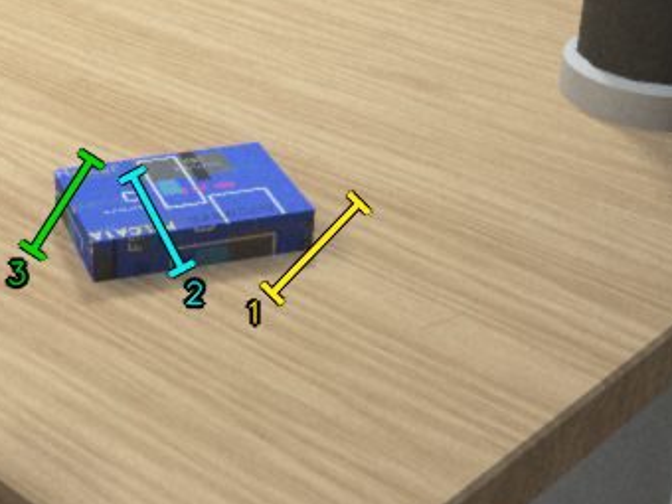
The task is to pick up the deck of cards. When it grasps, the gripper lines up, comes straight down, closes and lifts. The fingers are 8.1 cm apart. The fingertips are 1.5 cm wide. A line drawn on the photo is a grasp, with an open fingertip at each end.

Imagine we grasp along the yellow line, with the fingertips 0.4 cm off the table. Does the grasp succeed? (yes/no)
no
